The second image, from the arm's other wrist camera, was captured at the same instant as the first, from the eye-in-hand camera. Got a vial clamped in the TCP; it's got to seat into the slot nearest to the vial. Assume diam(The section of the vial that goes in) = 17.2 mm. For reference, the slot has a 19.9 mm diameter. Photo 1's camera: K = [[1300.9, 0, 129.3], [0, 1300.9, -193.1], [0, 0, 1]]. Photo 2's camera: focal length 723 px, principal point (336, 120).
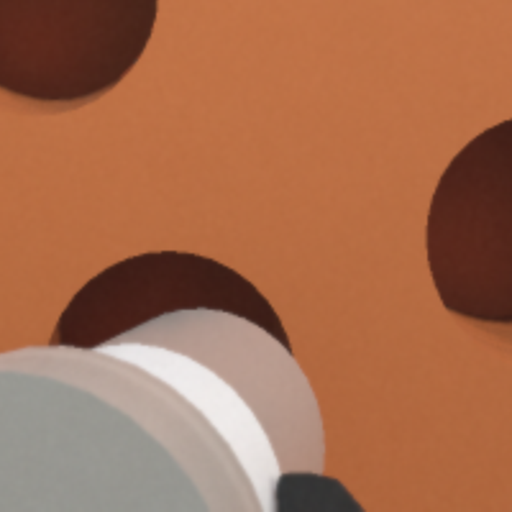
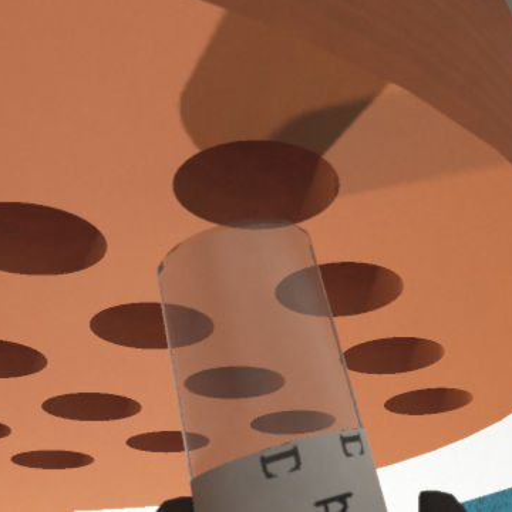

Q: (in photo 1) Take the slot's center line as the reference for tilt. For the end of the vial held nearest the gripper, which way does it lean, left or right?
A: left
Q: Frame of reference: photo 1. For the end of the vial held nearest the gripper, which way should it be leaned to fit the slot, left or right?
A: right
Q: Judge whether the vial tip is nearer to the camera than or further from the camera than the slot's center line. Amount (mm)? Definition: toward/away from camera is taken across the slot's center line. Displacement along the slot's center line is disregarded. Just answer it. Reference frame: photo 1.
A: further, 1 mm
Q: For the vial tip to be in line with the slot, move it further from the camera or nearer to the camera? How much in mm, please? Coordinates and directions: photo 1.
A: nearer, 1 mm
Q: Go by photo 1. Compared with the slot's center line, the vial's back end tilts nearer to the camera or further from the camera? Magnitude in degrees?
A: nearer, 7.6 degrees
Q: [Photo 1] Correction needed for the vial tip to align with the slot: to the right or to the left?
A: left
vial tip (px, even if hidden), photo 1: (205, 435)
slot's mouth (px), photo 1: (169, 383)
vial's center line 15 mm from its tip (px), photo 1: (159, 483)
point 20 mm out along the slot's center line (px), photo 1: (172, 473)
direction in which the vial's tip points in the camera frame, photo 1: [0.24, 0.26, 0.94]
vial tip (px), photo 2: (233, 250)
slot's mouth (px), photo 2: (257, 188)
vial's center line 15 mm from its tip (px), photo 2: (263, 386)
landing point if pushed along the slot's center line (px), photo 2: (235, 184)
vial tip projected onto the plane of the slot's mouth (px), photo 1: (201, 399)
